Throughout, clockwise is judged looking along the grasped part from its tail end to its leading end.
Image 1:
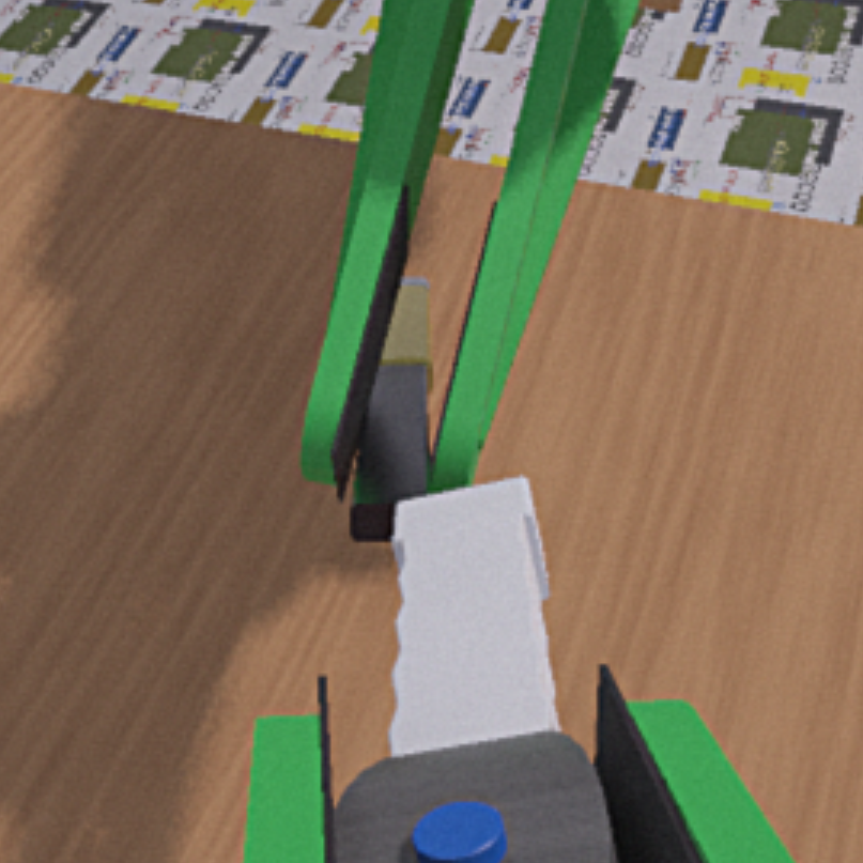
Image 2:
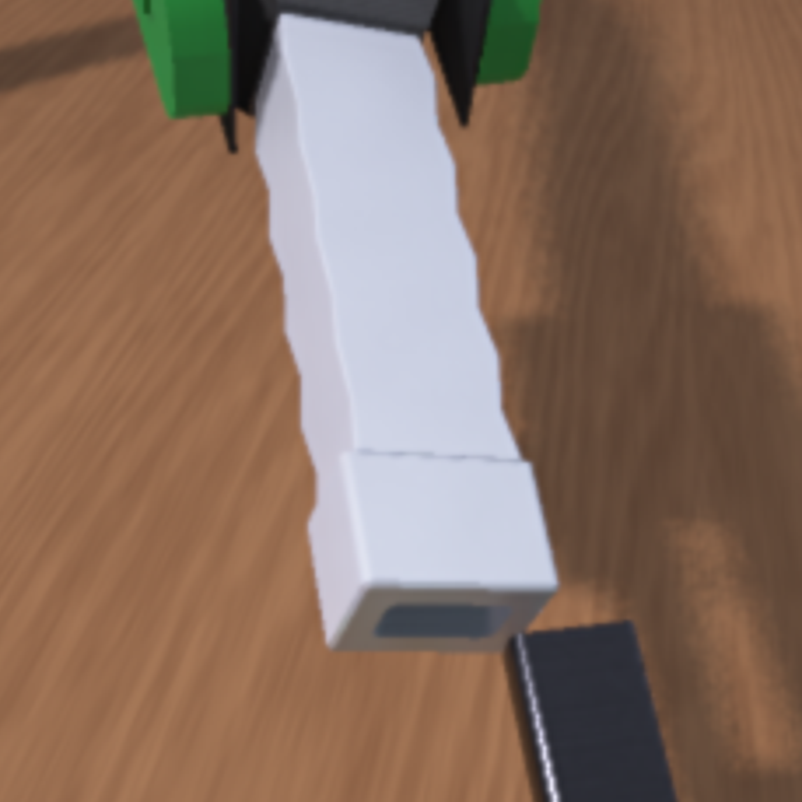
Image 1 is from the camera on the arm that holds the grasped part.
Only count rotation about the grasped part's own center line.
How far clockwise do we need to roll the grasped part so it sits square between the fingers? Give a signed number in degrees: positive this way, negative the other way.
13

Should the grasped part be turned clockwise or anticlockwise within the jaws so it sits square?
Clockwise
